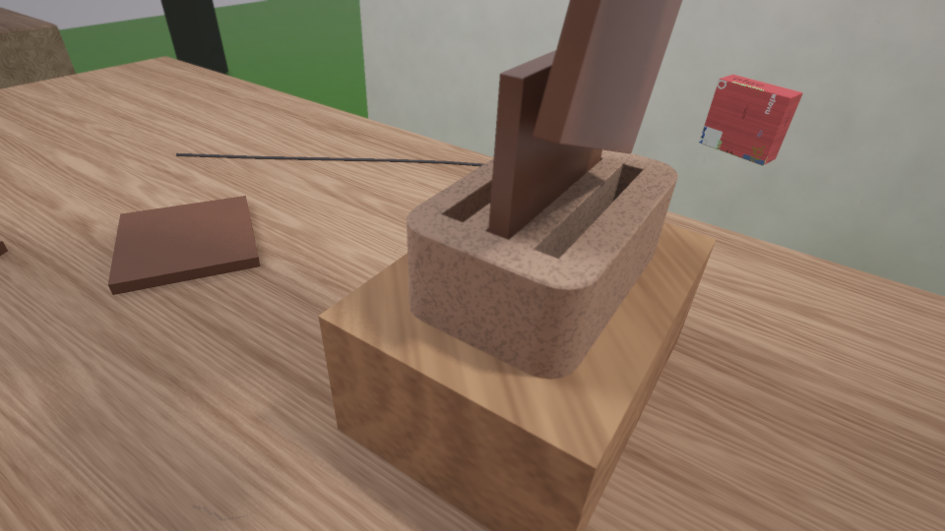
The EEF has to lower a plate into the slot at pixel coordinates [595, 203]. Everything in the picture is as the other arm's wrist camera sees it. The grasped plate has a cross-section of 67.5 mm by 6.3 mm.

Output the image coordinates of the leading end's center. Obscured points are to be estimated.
(591, 147)
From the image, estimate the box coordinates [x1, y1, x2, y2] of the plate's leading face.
[532, 136, 631, 154]
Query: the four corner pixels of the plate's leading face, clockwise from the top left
(532, 136), (612, 149), (631, 154), (559, 144)
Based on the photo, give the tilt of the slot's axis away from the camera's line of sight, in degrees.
63
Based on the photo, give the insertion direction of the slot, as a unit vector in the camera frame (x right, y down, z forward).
[-0.04, 0.81, 0.59]
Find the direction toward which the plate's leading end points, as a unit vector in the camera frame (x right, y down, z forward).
[-0.24, 0.92, 0.31]
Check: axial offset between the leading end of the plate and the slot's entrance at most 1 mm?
No
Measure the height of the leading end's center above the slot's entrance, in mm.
22.7
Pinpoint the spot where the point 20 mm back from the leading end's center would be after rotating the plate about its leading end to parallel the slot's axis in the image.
(606, 69)
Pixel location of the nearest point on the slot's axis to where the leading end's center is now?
(610, 133)
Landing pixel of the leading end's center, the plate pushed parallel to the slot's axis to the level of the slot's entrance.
(577, 220)
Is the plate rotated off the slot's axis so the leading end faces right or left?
Left
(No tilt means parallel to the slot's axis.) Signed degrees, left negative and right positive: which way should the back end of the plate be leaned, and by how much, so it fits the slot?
-6°
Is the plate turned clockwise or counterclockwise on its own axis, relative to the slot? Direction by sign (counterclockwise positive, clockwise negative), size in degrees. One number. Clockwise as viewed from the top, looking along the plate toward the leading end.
1
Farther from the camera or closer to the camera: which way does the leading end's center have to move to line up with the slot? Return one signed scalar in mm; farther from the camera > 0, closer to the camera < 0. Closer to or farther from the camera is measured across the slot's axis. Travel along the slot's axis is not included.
12.3
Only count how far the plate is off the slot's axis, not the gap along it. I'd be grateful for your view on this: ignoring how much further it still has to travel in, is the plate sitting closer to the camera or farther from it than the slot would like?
closer
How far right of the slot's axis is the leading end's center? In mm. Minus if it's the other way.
-4.3
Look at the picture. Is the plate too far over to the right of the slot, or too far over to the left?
left
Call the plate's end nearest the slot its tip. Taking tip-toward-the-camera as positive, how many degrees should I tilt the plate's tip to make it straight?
-20 degrees
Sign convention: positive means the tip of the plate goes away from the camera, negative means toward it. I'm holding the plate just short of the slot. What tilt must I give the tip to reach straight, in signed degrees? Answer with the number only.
20
